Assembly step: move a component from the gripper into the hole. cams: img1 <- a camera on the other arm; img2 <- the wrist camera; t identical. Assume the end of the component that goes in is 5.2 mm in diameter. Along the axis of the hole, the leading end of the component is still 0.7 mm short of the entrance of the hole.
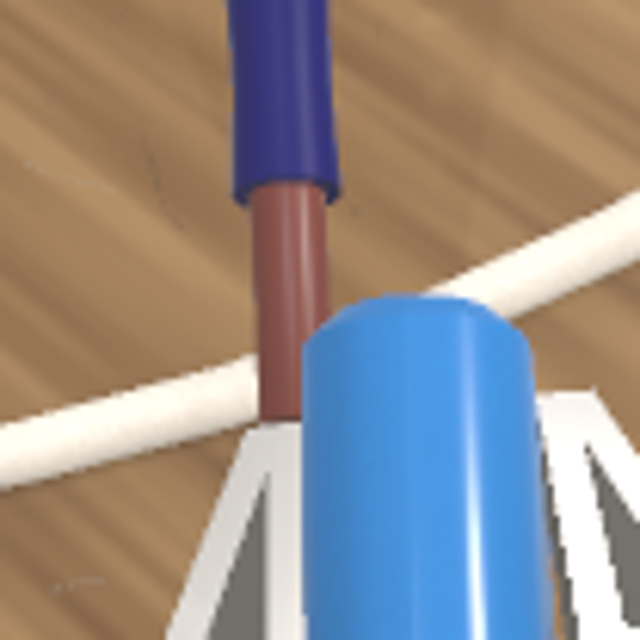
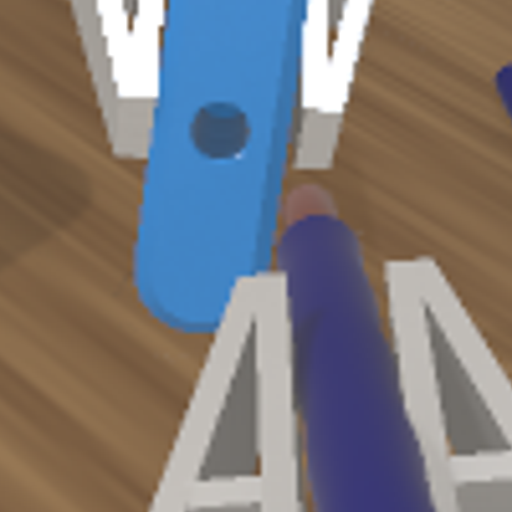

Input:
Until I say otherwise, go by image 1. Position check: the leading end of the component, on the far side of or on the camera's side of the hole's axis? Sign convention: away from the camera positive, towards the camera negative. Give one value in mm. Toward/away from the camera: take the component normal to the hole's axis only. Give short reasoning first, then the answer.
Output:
Image 1: leading end at (298, 424), hole at (432, 397)
Image 2: leading end at (308, 209), hole at (220, 132)
Let g be the gap along the axis, d the offset away from image 1's camera, and s the offset to the right in image 1
s ≈ -8.8 mm
In image 1 it looks -1.5 mm out along the axis: 0.95 g - 0.31 d - 0.01 s = -1.5
In image 2 it looks 6.7 mm out along the axis: 0.26 g + 0.96 d + 0.05 s = 6.7
Solving: g = 0.7 mm, d = 7.2 mm
=> 7.2
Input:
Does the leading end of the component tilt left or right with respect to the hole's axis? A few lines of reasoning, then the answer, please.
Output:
Leading end at (298, 424)
20 mm back along its center line: (284, 141)
If it were straight, that would be at (295, 146)
The difference has a component of 10.3 px left
At about 14.34 px/mm, that's 10.3 / 14.34 = 0.7 mm
Its back end leans asin(0.7 / 20) = 2° that way, so its leading end points right
=> Right
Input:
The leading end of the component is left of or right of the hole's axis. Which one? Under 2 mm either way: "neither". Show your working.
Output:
Leading end at (298, 424), hole at (432, 397)
Gap along the axis ≈ 0.7 mm
Pushed straight in, it lands at (298, 434)
Its miss has a component of 135.4 px left
Scale that way ≈ 15.44 px/mm
Offset = 135.4 / 15.44 = 8.8 mm
=> Left
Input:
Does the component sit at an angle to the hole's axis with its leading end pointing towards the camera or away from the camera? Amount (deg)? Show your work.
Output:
Leading end at (298, 424)
20 mm back along its center line: (284, 141)
If it were straight, that would be at (295, 146)
The difference has a component of 5.7 px towards the camera
At about 5.91 px/mm, that's 5.7 / 5.91 = 1.0 mm
Its back end leans asin(1.0 / 20) = 3° that way, so its leading end points away from the camera
=> Away, 3 degrees
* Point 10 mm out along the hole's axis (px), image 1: (427, 248)
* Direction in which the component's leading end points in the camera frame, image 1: [0.06, 0.93, -0.37]
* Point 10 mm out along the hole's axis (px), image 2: (217, 161)
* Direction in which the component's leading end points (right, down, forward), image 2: [-0.05, -0.17, 0.98]
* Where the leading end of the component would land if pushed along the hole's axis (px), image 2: (308, 207)
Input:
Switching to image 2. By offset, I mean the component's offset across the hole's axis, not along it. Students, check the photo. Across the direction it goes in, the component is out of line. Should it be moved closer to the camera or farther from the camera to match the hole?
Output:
Closer
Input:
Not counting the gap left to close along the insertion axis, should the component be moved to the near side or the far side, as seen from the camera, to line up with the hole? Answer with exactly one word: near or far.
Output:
near
